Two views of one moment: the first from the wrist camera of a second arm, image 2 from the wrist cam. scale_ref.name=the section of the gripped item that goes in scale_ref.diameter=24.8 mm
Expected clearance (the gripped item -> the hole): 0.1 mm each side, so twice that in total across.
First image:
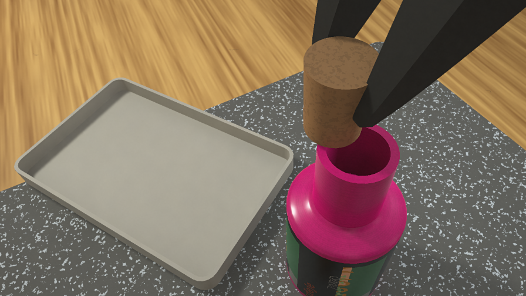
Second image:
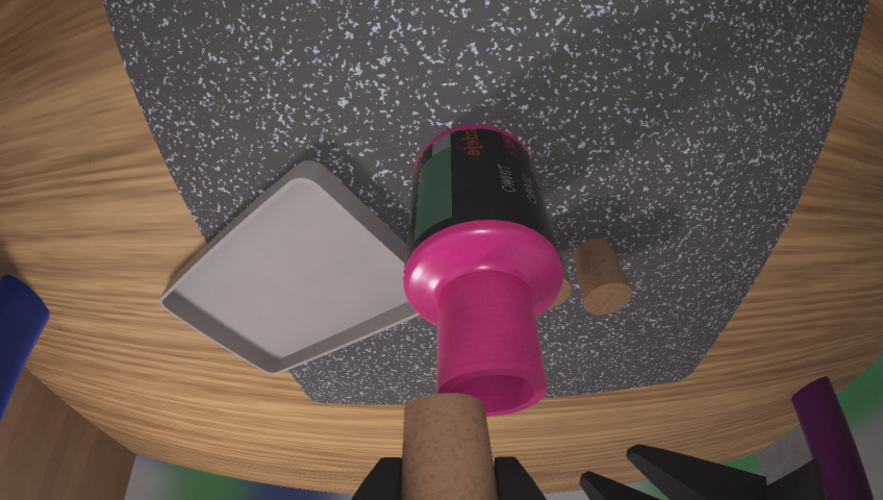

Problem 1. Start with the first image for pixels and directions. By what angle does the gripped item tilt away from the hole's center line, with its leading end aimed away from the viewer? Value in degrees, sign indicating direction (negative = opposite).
+2.5
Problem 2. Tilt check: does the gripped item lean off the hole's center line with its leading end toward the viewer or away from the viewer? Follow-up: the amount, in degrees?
Away, 2.5 deg
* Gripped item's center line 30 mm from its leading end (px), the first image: (341, 69)
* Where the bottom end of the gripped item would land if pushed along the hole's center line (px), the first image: (331, 129)
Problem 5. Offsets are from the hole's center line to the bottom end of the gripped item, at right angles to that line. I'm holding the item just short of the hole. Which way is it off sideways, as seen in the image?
Left.
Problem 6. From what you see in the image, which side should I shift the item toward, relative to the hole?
The right
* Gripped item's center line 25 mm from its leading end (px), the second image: (448, 492)
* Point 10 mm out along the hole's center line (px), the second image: (494, 427)
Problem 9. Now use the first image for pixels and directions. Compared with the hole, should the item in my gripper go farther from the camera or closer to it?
It should go closer to the camera.
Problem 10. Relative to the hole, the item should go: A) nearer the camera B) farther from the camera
A
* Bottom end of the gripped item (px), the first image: (332, 124)
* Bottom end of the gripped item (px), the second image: (444, 409)
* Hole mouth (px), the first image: (357, 149)
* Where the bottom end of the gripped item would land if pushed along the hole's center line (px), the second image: (444, 401)
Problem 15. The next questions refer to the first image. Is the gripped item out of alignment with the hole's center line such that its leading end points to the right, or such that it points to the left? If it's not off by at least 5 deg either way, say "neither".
neither
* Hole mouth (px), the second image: (492, 395)
